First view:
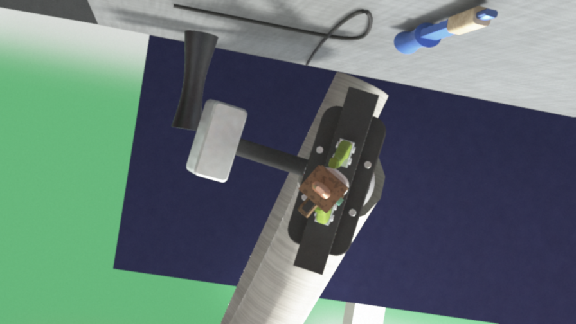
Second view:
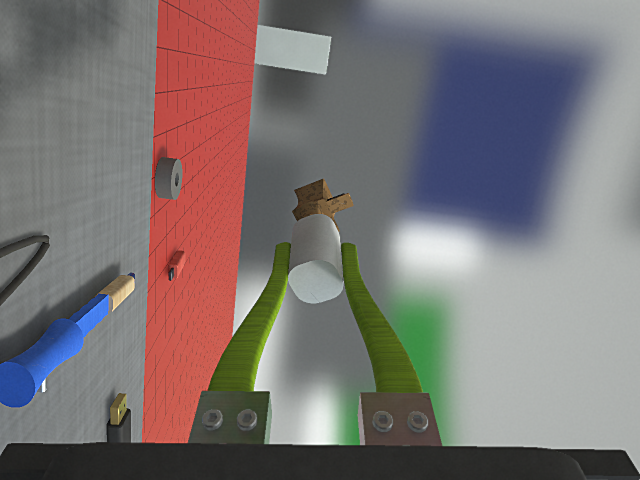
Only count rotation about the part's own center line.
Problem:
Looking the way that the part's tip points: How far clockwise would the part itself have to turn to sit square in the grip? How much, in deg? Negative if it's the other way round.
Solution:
24
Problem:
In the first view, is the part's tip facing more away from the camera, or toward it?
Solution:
Toward
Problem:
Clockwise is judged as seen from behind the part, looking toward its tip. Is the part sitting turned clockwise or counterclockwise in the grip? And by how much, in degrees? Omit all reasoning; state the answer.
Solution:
Counterclockwise, 24 degrees
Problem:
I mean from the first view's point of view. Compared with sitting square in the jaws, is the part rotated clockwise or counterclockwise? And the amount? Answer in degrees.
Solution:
Clockwise, 24 degrees
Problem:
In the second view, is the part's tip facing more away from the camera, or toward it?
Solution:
Away
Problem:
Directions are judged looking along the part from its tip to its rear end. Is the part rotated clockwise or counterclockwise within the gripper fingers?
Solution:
Clockwise
